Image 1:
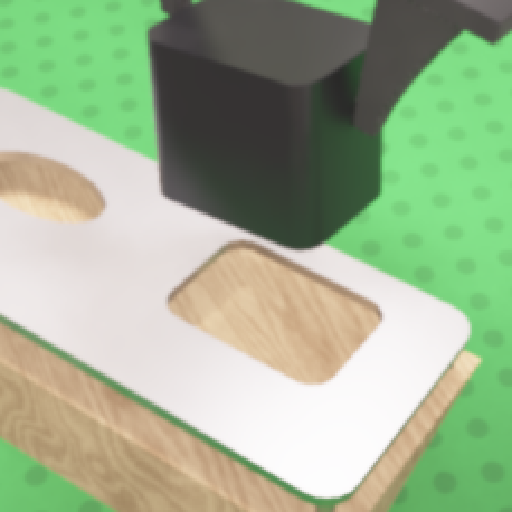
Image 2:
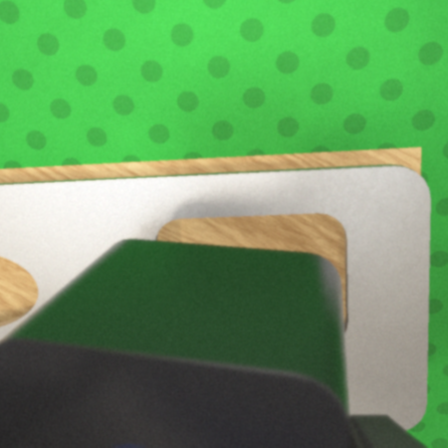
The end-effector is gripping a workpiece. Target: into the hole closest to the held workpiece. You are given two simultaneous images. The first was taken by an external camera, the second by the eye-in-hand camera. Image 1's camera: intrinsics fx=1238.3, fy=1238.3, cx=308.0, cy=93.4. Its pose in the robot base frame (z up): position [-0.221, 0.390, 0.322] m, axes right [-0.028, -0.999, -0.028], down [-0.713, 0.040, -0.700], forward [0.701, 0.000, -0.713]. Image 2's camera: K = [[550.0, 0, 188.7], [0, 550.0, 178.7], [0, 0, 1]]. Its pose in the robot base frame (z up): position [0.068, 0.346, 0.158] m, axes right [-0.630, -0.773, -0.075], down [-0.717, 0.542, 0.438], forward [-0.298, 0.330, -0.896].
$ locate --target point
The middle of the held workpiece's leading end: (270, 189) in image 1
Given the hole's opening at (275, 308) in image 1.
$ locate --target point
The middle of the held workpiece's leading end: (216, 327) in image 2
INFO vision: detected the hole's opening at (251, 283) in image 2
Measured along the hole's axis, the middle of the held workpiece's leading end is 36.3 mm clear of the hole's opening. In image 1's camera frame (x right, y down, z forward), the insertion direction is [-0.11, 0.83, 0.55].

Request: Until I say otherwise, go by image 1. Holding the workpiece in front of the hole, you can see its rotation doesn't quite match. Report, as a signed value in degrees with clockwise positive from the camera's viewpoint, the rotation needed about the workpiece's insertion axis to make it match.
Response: -4 degrees

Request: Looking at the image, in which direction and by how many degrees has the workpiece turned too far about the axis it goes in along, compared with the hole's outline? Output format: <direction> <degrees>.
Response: clockwise 4

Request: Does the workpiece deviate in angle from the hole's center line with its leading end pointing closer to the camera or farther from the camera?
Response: closer

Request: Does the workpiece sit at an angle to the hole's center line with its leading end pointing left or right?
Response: right

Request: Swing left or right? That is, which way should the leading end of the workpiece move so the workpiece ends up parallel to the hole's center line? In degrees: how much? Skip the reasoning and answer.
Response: left, 7°

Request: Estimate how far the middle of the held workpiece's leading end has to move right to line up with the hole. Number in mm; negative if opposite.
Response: 5.3

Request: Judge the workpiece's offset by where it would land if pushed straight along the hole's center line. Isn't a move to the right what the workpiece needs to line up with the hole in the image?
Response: Yes

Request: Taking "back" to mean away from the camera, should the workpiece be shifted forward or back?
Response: forward

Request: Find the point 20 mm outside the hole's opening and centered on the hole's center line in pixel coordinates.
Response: (281, 255)

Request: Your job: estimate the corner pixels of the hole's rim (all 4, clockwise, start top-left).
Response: (154, 305), (237, 232), (393, 310), (319, 395)

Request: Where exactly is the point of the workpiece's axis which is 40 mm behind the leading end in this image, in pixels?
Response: (265, 61)

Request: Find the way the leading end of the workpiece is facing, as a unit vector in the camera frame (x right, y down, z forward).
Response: [0.02, 0.88, 0.48]

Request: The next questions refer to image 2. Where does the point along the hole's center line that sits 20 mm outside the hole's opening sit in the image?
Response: (252, 313)

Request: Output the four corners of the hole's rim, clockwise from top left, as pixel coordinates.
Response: (152, 219), (346, 212), (348, 346), (163, 349)

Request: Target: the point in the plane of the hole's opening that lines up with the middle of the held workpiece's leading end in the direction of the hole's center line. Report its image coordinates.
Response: (222, 270)

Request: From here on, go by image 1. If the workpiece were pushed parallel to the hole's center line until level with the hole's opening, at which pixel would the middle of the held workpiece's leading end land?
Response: (259, 287)
